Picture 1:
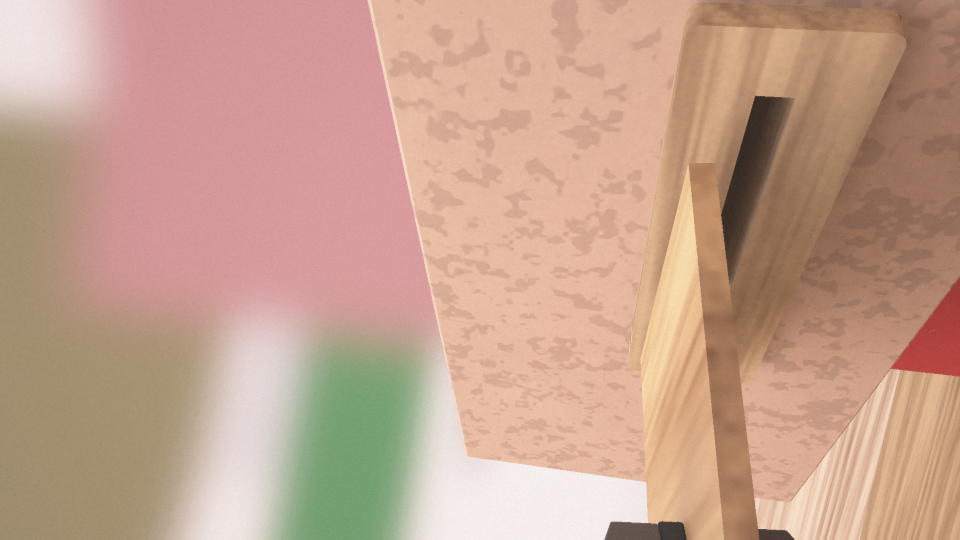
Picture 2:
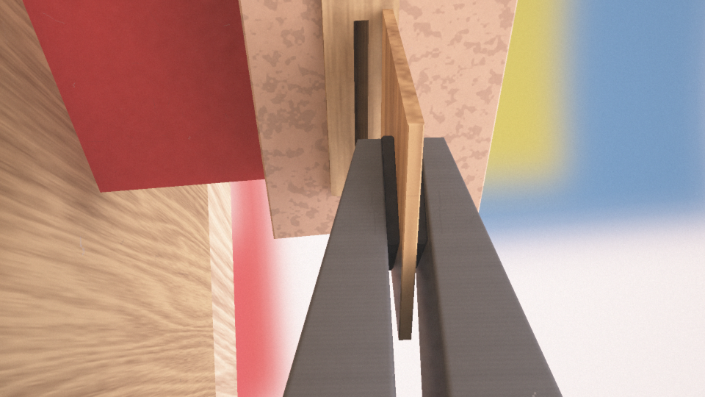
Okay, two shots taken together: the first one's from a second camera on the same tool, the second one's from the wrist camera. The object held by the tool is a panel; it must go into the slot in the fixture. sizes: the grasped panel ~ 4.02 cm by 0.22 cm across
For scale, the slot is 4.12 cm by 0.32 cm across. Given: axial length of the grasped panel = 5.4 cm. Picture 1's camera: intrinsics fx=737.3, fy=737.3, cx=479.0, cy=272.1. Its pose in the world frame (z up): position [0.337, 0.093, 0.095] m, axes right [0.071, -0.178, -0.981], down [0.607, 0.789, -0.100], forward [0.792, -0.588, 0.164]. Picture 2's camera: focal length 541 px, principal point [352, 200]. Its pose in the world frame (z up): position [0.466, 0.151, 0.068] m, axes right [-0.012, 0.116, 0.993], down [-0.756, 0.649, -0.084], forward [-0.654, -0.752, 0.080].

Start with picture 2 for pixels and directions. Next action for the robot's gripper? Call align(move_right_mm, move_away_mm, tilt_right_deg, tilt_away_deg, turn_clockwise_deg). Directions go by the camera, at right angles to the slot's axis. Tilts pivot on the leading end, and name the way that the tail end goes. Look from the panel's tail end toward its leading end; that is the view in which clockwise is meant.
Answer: align(-6.0, 1.5, 4, 7, 0)
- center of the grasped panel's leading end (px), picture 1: [669, 280]
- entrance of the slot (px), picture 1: [726, 251]
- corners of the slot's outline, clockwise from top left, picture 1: [755, 95], [795, 98], [708, 353], [682, 350]
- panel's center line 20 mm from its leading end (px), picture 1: [682, 464]
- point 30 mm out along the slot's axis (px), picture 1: [733, 537]
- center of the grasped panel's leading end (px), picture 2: [386, 98]
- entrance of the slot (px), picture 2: [361, 105]
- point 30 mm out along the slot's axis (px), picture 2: [381, 184]
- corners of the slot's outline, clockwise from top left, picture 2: [353, 20], [368, 19], [367, 174], [355, 175]
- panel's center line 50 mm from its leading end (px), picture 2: [406, 229]
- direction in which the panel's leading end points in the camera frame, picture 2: [-0.01, -0.56, 0.83]
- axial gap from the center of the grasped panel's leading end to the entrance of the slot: 2.4 mm
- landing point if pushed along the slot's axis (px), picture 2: [384, 93]
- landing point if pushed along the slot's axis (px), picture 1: [670, 263]
